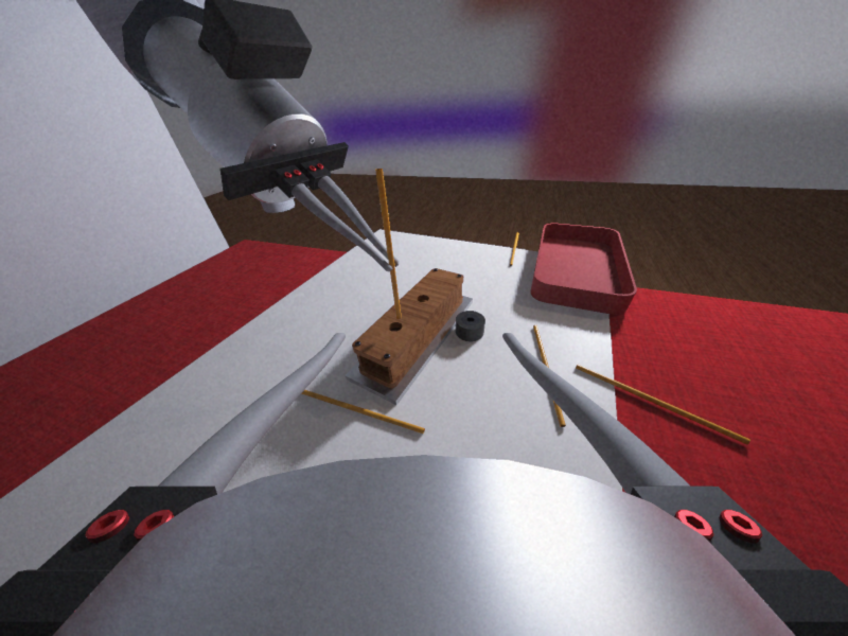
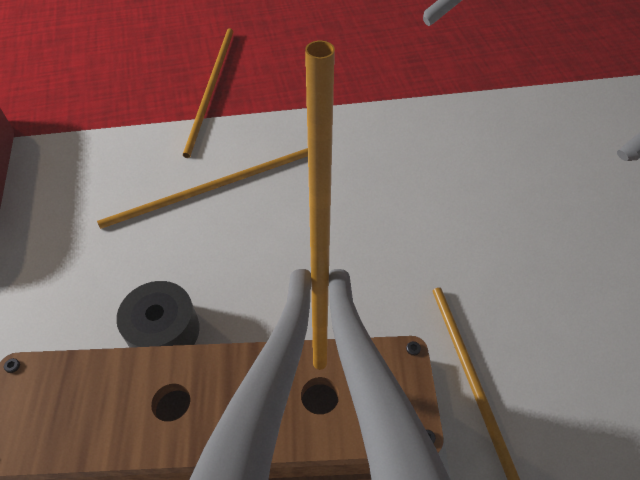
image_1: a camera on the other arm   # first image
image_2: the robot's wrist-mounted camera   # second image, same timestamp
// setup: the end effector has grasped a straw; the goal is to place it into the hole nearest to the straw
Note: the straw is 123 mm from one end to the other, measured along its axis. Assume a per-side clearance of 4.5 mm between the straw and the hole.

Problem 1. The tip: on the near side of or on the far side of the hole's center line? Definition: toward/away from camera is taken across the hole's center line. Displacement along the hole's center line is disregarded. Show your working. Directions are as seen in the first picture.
The first picture: tip at (398, 317), hole at (395, 326)
The second picture: tip at (319, 363), hole at (320, 395)
Let g be the gap along the axis, d the offset away from the first picture's camera, and s the offset to the right in the first picture
s ≈ 4.5 mm
In the first picture it looks 7.8 mm out along the axis: 0.76 g + 0.65 d - 0.01 s = 7.8
In the second picture it looks 10.5 mm out along the axis: 0.34 g - 0.63 d + 0.69 s = 10.5
Solving: g = 13.9 mm, d = -4.2 mm
Final answer: near side

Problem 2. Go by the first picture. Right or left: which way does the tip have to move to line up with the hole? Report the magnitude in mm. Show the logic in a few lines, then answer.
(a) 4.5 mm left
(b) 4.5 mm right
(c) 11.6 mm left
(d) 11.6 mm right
Tip at (398, 317), hole at (395, 326)
Gap along the axis ≈ 13.9 mm
Pushed straight in, it lands at (400, 328)
Its miss has a component of 4.7 px right
Scale that way ≈ 1.05 px/mm
Offset = 4.7 / 1.05 = 4.5 mm
Final answer: a
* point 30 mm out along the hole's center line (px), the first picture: (391, 301)
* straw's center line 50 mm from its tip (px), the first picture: (392, 269)
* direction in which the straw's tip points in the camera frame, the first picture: [0.05, 0.77, 0.63]
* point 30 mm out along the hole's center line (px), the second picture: (320, 360)
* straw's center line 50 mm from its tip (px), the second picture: (319, 287)
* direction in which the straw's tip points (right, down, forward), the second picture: [0.00, 0.59, 0.81]
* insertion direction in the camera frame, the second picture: [0.00, 0.59, 0.81]
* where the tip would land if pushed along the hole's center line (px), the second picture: (319, 378)
